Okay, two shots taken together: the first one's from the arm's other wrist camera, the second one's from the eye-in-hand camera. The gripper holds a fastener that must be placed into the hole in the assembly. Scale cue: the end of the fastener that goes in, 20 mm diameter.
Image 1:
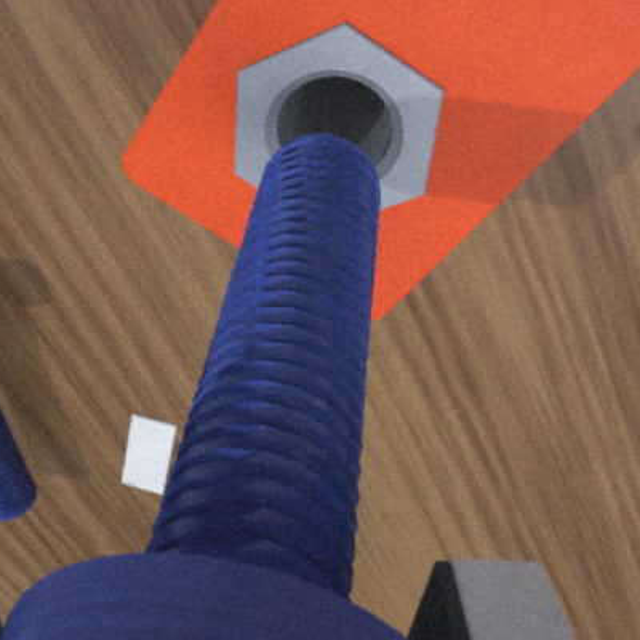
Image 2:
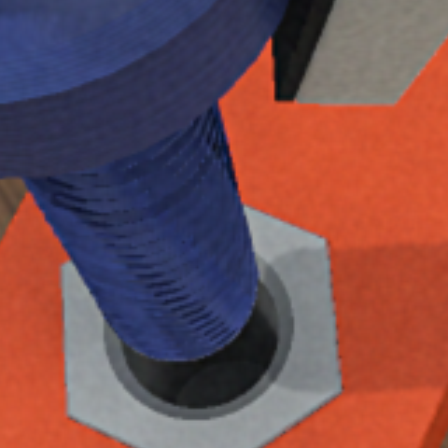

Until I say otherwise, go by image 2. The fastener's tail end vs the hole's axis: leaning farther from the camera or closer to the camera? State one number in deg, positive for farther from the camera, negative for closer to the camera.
0

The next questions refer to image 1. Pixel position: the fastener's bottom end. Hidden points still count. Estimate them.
[321, 184]

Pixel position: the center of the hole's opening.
[332, 135]

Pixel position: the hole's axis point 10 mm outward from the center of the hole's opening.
[328, 160]

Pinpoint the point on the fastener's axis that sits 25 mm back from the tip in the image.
[304, 270]

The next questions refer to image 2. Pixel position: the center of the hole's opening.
[197, 326]

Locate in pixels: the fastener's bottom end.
[179, 286]

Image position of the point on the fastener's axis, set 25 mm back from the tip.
[152, 218]

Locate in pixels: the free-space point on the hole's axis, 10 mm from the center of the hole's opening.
[189, 305]

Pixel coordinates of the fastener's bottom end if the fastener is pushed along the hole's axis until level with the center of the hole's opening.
[195, 327]

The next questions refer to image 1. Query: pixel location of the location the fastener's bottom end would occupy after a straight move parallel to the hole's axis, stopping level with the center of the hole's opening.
[330, 135]
